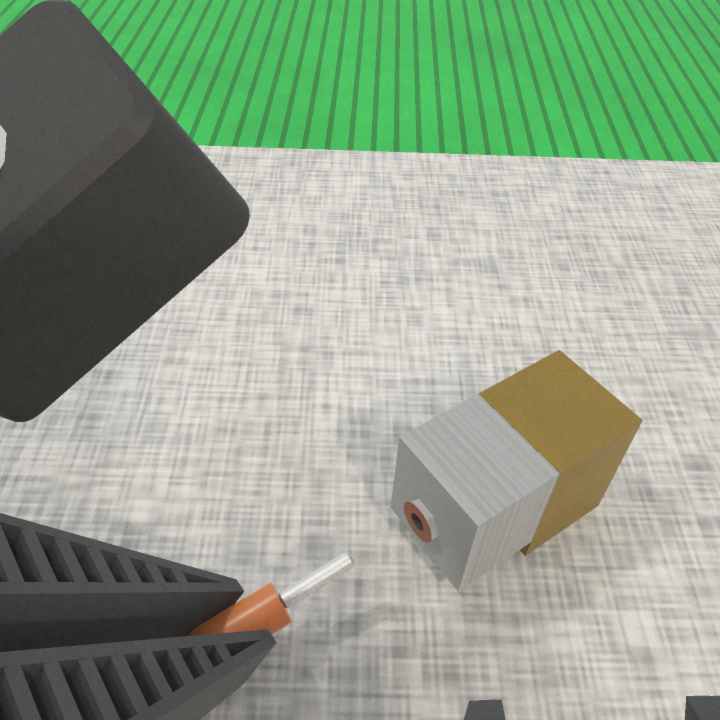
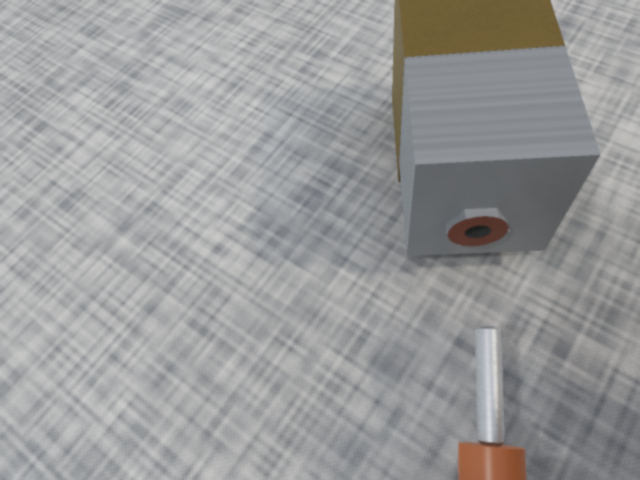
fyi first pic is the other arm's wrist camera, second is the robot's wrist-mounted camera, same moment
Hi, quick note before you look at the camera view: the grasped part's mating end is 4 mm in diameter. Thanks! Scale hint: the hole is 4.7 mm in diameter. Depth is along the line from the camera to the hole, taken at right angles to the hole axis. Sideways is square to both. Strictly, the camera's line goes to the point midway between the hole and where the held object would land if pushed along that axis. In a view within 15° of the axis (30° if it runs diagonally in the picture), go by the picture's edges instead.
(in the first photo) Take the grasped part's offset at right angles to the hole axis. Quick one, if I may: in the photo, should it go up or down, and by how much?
Down, 0.7 mm

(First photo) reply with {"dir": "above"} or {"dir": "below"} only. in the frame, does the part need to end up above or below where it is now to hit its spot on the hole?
{"dir": "below"}

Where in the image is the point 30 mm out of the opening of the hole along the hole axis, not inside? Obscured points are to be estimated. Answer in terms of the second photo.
(505, 403)

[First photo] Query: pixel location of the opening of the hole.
(417, 521)

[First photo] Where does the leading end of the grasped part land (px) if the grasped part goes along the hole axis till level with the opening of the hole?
(415, 519)

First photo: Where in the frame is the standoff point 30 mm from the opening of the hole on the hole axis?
(307, 589)

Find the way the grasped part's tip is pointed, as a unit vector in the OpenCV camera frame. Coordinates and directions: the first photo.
[0.86, -0.47, 0.20]

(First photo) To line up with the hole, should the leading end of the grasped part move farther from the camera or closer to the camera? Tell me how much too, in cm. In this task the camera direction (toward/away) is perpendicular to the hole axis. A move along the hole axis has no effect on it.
Closer, 0.04 cm

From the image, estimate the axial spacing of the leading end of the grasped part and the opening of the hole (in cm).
1.79 cm

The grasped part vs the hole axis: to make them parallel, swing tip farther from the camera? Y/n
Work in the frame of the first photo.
Yes

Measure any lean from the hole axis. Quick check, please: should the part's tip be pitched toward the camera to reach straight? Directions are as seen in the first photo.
No

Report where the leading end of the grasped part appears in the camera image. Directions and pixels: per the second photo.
(487, 327)

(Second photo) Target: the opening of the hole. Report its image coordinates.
(477, 231)

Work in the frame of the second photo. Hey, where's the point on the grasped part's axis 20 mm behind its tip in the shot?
(491, 459)

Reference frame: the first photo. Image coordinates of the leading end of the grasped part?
(351, 558)

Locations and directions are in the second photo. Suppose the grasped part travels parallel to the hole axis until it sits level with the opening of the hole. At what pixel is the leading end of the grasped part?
(473, 232)
